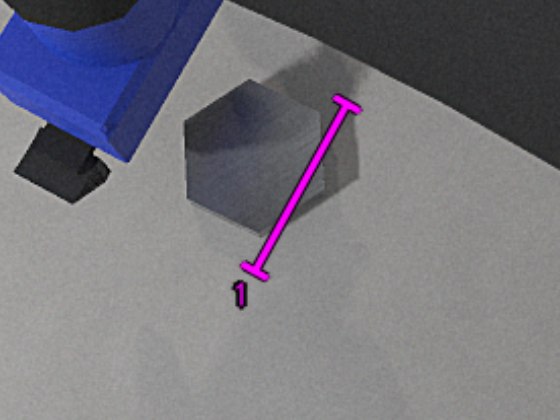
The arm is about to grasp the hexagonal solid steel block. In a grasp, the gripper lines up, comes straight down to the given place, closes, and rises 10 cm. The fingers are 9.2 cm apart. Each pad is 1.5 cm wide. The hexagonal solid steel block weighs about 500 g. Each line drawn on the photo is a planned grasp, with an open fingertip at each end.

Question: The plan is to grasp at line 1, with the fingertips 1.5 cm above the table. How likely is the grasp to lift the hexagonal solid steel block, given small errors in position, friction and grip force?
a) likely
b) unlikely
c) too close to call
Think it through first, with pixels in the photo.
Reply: Open fingertips: (254, 271) and (347, 104)
Way in: clear.
The fingers overlap it by 0.2 cm from their tips.
They meet a corner or a slope.
That's too steep for friction to hold.
Answer: b
